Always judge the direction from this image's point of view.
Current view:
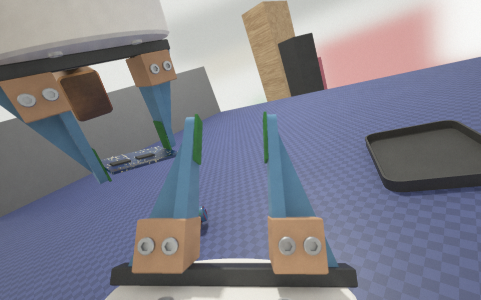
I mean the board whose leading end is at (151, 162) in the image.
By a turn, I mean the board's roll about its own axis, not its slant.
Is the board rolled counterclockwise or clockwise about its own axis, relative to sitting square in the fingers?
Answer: clockwise

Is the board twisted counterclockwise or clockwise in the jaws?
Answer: clockwise
